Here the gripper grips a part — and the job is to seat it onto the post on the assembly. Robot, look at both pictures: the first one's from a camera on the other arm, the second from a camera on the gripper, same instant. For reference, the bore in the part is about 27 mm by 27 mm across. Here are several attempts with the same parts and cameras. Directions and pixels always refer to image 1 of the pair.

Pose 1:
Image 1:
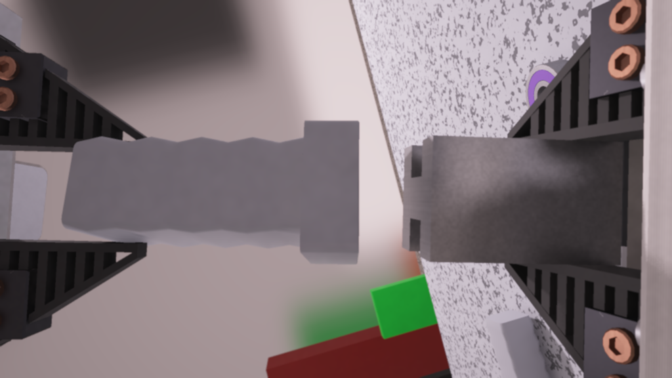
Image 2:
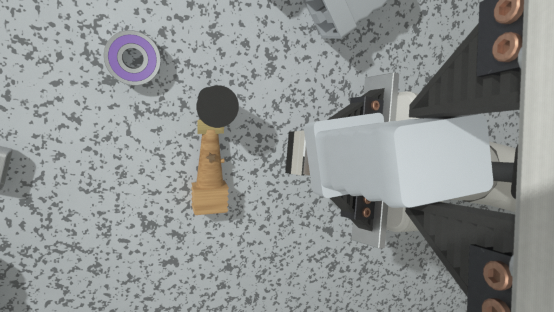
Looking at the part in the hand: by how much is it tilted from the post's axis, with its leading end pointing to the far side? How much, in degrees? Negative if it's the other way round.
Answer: -6

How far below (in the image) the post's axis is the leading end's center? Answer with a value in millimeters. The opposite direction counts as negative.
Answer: 0
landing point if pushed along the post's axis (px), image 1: x=398, y=199
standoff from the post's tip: 11 mm

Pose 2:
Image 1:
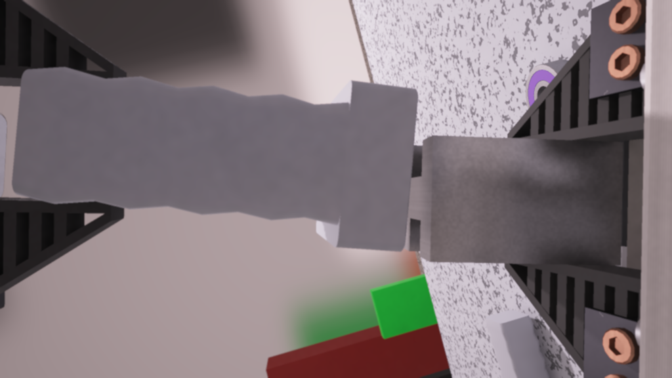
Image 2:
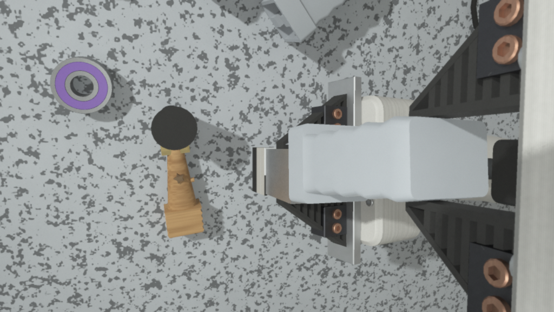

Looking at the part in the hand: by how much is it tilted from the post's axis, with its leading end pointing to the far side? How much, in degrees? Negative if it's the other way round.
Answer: +6

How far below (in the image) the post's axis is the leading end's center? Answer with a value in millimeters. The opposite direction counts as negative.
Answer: -6
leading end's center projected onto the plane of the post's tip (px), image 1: x=415, y=173
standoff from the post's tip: 6 mm
